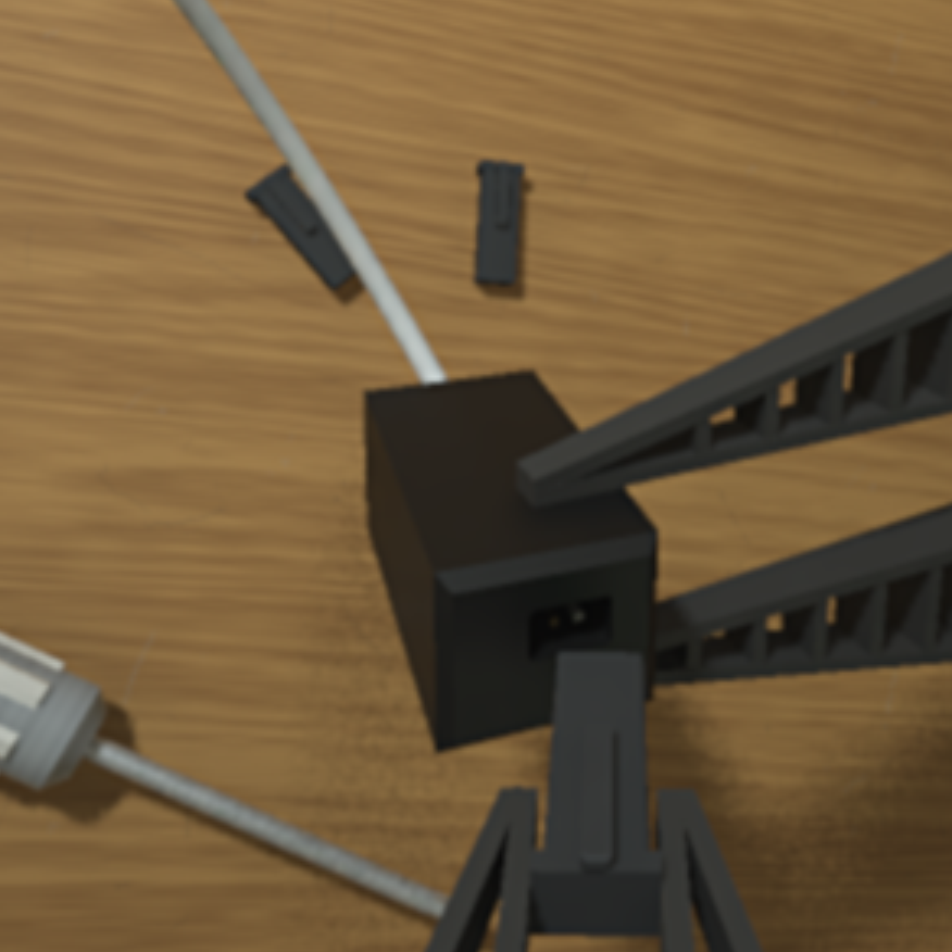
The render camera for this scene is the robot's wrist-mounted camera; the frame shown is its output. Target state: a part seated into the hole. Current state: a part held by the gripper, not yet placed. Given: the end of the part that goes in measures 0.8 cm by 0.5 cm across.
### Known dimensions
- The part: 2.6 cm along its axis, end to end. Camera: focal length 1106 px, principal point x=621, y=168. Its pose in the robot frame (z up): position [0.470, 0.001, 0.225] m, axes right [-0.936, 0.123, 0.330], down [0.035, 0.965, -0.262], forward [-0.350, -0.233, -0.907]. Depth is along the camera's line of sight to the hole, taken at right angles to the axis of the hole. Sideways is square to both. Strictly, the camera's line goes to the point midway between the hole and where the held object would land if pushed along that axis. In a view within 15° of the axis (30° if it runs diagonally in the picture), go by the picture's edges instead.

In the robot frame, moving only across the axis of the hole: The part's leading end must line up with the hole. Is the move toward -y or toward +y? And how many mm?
-y, 2.6 mm
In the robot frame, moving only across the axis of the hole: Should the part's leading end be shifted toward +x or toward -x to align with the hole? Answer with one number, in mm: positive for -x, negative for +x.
-1.8
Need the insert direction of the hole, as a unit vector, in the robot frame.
[0.01, -0.45, -0.89]
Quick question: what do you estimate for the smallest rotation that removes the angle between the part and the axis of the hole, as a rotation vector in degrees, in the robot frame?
[0, -19, 9]
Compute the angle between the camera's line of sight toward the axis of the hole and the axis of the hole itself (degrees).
39°
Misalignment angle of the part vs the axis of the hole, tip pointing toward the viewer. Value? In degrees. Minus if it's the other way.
-10
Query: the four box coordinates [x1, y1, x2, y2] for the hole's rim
[528, 594, 613, 663]
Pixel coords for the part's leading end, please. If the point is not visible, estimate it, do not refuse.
x=599, y=674
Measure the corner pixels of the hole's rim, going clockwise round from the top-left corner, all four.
x=528, y=611, x=613, y=594, x=612, y=644, x=528, y=663
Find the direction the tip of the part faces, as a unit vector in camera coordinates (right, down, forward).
[-0.01, -0.20, 0.98]
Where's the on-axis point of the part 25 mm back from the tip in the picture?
x=595, y=898
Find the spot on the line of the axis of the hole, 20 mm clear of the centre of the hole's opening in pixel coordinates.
x=651, y=774
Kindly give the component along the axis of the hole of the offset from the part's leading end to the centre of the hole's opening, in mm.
3.4 mm
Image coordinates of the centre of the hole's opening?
x=571, y=628
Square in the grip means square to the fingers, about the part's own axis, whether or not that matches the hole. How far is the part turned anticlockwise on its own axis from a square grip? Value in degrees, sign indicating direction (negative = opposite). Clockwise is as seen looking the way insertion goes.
0
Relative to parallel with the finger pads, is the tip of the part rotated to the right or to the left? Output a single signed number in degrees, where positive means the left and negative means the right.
0
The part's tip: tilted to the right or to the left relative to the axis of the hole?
right
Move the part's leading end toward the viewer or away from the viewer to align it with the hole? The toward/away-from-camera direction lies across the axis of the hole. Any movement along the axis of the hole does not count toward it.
toward
